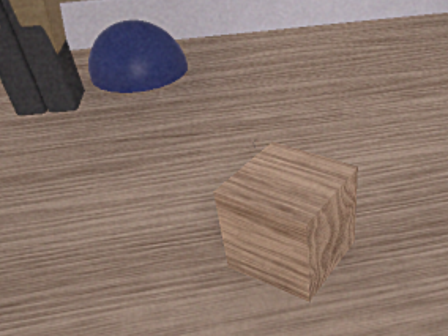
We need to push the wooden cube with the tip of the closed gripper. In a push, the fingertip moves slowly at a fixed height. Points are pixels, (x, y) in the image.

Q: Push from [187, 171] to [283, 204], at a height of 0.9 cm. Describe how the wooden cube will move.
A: It slides, and turns clockwise by about 25° (seen from above).
